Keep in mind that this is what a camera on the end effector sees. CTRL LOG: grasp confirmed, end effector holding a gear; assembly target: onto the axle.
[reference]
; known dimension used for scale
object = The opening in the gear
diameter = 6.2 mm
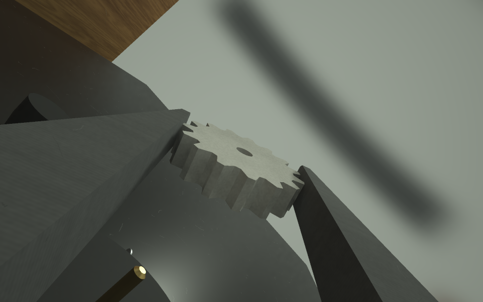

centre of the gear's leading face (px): (231, 178)
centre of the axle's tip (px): (142, 270)
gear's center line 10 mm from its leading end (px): (243, 153)
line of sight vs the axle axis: 62 deg
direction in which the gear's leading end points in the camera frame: [-0.43, 0.87, 0.26]
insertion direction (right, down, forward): [-0.75, 0.67, 0.02]
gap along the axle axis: 48.9 mm
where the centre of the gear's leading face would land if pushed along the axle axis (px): (128, 270)

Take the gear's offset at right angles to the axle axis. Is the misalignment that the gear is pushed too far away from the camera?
No

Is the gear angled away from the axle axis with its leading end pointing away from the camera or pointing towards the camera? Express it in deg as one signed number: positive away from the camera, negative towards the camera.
16

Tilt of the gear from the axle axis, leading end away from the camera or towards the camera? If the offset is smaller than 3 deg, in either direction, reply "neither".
away
